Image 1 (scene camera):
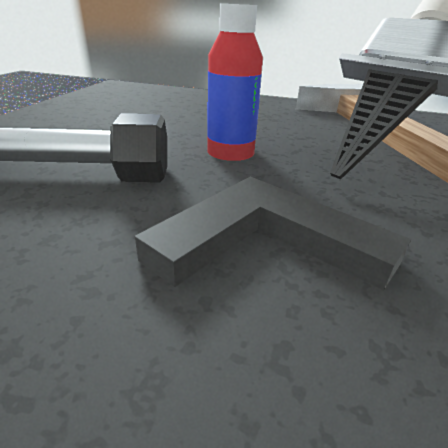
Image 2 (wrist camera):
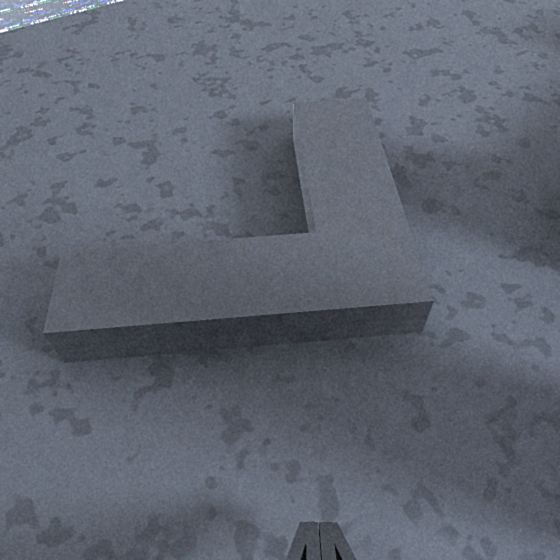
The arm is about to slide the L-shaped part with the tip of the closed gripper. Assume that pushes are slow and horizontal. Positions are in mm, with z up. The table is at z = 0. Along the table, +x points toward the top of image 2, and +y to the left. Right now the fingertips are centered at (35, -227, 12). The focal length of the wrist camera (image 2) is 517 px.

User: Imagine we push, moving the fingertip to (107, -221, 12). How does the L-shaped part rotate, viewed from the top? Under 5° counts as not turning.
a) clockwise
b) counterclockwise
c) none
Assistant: c

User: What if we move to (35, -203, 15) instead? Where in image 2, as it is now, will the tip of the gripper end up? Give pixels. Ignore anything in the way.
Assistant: (206, 528)

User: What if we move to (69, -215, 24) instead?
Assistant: (263, 366)

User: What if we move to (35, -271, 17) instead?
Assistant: (531, 526)
